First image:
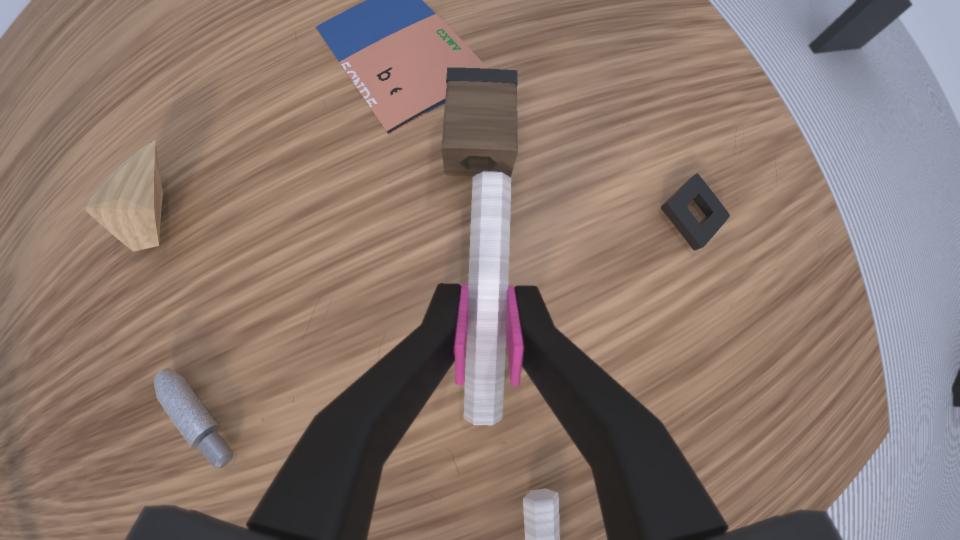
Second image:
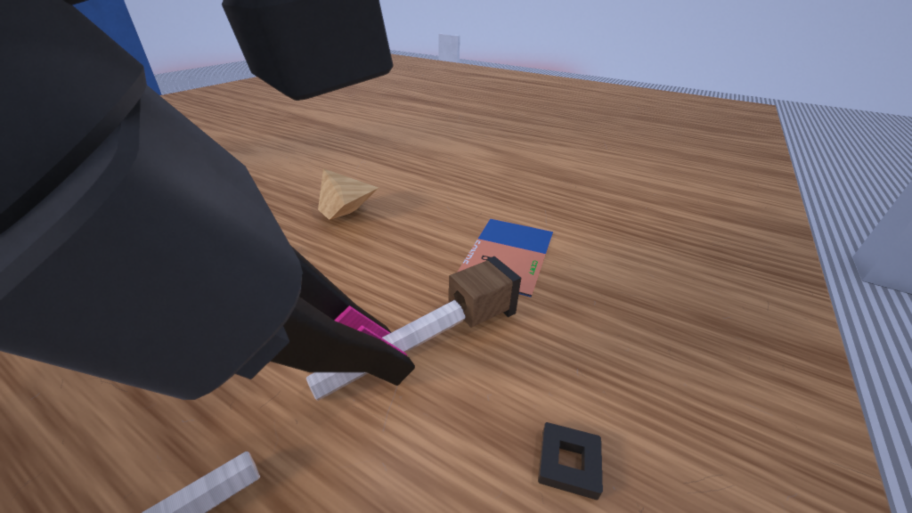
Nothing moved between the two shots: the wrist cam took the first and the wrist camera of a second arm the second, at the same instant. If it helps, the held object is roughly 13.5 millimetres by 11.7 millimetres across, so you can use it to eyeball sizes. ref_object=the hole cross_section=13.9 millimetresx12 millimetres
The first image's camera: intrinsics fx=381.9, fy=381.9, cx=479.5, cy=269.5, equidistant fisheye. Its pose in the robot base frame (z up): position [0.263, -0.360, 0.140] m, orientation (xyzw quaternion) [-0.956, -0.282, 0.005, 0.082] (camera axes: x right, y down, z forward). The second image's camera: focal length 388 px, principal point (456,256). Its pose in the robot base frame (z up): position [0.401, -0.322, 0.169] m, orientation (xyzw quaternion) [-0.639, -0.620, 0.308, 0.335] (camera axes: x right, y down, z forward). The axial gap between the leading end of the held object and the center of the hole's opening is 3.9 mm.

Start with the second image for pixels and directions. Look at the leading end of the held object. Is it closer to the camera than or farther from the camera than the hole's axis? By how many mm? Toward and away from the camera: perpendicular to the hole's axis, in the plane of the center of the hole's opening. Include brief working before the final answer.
The second image: tip at (459,310), hole at (460,301)
The first image: tip at (492,176), hole at (478,163)
Let g be the gap along the axis, d the offset away from the second image's camera, and s the offset downward in the second image
s ≈ 4.6 mm
In the second image it looks 2.6 mm out along the axis: 0.9 g + 0.43 d = 2.6
In the first image it looks 4.8 mm across the axis (right is positive): -0.67 d + 0.74 s = 4.8
Solving: g = 3.9 mm, d = -2.1 mm
So: 2.1 mm closer

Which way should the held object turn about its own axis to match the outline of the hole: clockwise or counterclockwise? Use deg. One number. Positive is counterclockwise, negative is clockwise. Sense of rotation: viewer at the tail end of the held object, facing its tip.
-2

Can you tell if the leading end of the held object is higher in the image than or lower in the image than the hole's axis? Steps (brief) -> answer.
Tip at (459,310), hole at (460,301)
Gap along the axis ≈ 3.9 mm
Pushed straight in, it lands at (464,307)
Its miss has a component of 8.0 px down in the image
Scale that way ≈ 1.75 px/mm
Offset = 8.0 / 1.75 = 4.6 mm
So: Lower

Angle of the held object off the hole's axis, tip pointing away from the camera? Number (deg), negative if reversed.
-5

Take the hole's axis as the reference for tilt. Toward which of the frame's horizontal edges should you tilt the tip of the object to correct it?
Toward the bottom edge

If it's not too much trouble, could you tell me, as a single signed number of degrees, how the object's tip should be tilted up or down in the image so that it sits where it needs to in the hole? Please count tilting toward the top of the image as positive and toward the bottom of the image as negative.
-4°

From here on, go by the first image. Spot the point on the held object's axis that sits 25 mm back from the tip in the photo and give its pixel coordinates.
(489,246)

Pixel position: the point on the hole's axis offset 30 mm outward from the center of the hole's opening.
(476,246)

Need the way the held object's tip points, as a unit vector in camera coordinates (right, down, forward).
[0.04, -1.00, 0.05]

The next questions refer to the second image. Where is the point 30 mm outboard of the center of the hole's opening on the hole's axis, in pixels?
(414,321)

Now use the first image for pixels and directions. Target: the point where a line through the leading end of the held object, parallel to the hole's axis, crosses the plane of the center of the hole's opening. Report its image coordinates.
(492,165)

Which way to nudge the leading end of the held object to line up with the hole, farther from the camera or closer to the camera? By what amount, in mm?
1.6 mm closer
